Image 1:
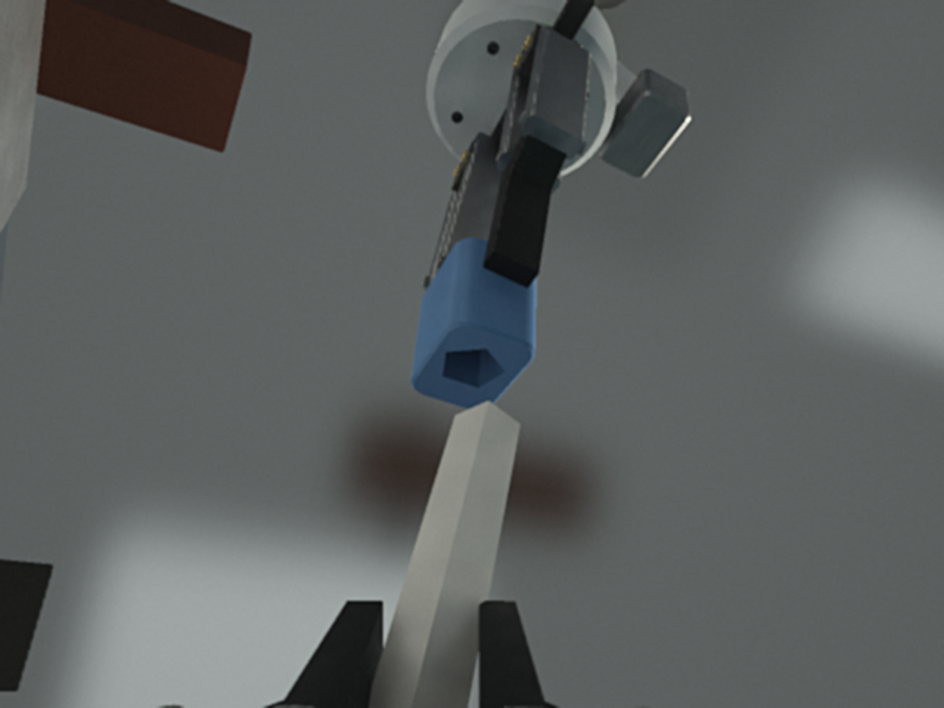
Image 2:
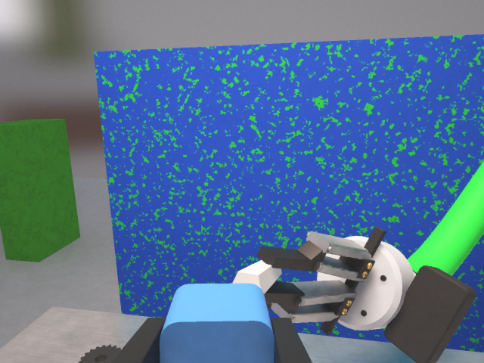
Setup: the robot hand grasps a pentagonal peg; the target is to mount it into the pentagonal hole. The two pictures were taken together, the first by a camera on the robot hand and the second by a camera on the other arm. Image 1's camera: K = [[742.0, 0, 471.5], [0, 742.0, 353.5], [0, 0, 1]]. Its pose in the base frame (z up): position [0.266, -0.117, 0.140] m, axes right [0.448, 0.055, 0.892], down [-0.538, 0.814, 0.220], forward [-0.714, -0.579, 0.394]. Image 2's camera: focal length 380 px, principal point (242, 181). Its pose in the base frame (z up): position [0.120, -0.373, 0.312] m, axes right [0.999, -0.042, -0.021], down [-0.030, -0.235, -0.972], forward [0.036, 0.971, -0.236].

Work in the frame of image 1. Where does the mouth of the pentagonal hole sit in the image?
(471, 367)
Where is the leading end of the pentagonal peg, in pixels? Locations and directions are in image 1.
(487, 428)
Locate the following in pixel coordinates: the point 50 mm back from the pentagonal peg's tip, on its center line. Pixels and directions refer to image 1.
(447, 589)
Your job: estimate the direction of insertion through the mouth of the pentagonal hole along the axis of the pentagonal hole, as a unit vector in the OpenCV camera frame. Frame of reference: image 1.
[0.06, -0.78, 0.62]
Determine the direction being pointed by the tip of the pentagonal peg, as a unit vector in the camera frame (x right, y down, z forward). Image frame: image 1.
[0.17, -0.54, 0.83]
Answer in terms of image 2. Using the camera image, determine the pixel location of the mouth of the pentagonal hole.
(223, 314)
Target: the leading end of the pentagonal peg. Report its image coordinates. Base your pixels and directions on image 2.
(246, 287)
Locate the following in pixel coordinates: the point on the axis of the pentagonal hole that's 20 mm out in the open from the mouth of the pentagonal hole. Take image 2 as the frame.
(223, 295)
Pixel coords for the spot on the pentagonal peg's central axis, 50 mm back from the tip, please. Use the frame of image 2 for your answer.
(261, 276)
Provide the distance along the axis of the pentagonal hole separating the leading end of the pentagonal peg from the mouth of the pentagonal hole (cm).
2.58 cm
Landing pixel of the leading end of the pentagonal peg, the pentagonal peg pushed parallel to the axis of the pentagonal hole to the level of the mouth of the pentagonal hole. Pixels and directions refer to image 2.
(249, 312)
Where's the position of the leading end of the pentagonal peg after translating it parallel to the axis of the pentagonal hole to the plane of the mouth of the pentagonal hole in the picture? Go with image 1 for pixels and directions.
(491, 347)
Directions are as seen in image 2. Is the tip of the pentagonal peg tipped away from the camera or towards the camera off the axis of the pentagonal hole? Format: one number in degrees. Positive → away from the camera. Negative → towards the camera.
-14.5
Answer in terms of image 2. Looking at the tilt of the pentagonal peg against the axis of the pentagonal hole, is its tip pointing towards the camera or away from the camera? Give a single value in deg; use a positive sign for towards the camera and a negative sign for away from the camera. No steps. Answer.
+14.5
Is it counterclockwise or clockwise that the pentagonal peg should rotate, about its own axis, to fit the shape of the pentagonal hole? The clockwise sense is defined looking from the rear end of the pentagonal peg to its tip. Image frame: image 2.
Clockwise
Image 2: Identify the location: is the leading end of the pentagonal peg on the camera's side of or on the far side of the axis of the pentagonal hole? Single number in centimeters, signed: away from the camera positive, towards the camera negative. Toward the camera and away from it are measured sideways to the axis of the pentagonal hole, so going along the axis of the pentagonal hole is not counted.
-0.04
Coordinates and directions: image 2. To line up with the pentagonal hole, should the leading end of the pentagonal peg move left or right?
Left
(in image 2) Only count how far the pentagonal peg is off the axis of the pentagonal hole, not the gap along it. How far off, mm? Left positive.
-10.7 mm
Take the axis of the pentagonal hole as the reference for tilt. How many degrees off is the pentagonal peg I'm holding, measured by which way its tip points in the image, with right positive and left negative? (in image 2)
-12.8°
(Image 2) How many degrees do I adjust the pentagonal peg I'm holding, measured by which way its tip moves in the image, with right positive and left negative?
12.8°
